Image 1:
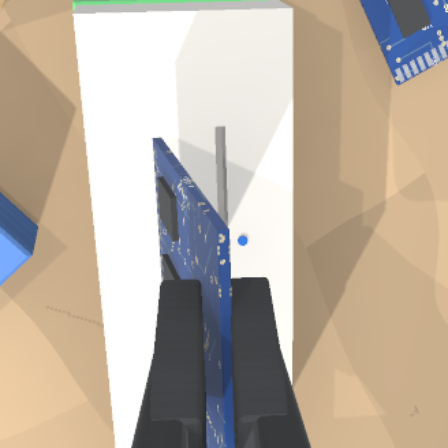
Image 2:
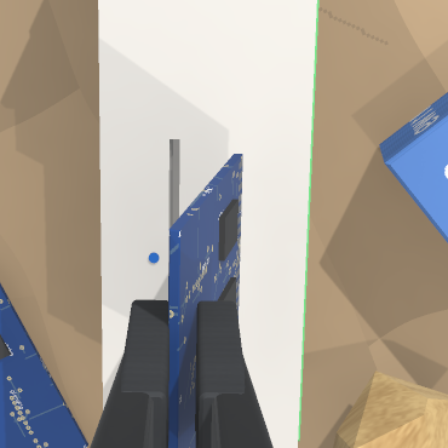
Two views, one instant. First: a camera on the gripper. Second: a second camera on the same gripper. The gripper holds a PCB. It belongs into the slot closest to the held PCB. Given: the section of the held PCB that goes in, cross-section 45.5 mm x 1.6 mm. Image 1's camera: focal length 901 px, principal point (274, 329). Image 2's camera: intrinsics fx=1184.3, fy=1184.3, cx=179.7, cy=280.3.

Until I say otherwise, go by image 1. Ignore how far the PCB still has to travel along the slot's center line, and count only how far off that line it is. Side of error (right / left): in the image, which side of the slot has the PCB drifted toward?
Left
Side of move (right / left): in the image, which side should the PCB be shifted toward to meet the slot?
Right
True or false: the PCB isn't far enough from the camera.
True
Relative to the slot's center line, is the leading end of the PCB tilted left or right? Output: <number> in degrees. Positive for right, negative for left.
-6
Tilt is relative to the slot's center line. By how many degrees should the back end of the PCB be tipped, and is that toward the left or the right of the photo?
6°, toward the left.
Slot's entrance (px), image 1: (223, 241)
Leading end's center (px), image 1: (164, 257)
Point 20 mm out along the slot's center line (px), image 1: (237, 278)
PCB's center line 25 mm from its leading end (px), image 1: (189, 308)
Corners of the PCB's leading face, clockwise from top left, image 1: (152, 139), (161, 139), (174, 361), (166, 362)
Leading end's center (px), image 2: (235, 275)
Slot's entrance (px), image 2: (173, 258)
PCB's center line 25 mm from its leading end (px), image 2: (209, 320)
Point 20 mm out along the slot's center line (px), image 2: (161, 290)
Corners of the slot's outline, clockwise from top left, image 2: (169, 139), (179, 139), (177, 370), (167, 369)
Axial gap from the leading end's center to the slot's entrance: 7.9 mm
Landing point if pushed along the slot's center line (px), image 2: (238, 263)
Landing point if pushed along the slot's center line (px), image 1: (161, 243)
